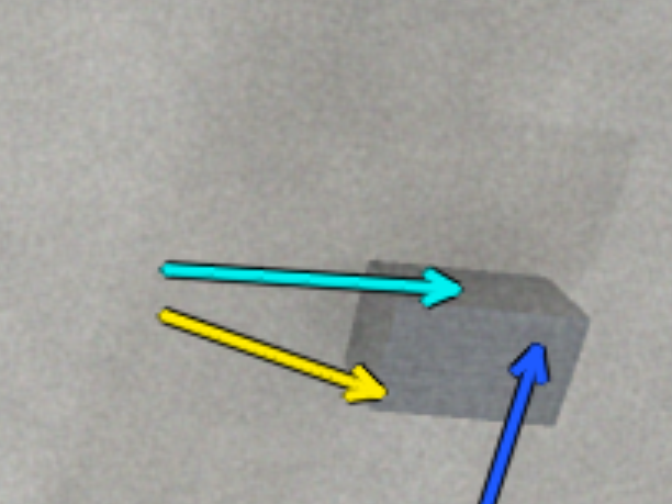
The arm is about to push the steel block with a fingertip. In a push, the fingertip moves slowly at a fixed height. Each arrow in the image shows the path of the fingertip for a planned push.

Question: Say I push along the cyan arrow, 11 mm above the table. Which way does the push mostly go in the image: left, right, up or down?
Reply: right

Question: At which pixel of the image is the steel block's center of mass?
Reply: [460, 341]

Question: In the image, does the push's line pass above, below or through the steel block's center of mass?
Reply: Above it

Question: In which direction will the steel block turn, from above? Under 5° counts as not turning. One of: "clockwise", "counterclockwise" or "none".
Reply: clockwise
